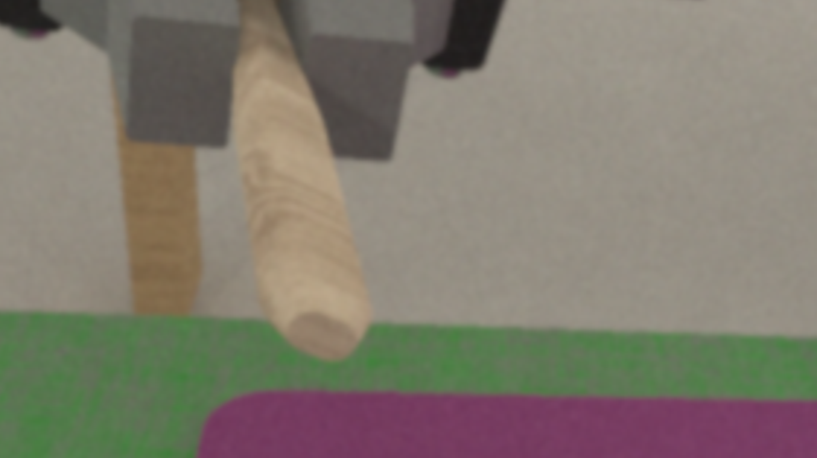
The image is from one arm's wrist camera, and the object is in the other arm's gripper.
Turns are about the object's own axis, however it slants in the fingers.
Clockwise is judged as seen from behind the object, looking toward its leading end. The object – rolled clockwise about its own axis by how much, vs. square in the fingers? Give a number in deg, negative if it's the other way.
-22

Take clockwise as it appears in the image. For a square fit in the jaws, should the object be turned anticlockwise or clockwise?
Anticlockwise

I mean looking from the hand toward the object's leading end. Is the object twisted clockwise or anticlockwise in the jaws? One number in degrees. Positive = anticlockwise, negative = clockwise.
22

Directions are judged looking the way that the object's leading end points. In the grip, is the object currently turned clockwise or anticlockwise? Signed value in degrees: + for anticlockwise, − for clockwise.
22
